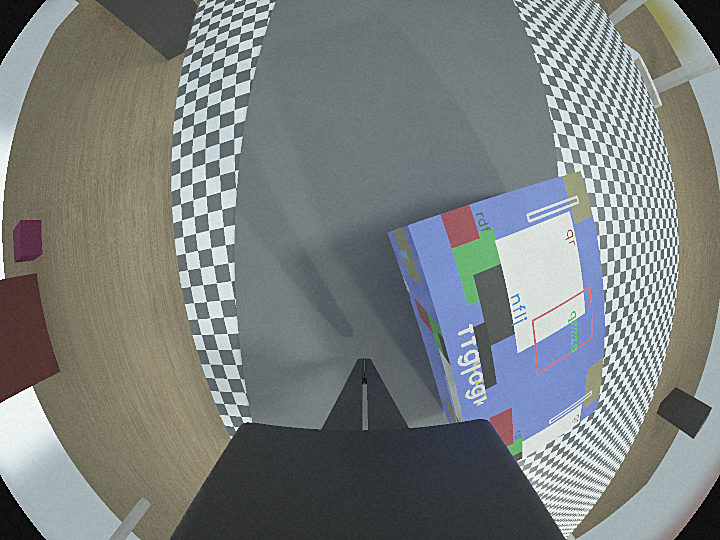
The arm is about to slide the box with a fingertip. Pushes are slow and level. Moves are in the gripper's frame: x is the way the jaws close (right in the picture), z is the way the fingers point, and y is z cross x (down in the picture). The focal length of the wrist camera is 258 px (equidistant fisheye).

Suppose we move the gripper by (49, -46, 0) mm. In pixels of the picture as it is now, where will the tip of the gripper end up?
(443, 288)

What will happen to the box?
It slides, and turns clockwise by about 20° (seen from above).

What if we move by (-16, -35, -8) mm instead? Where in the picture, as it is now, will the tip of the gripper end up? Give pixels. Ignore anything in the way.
(334, 311)

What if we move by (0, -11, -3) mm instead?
(364, 346)
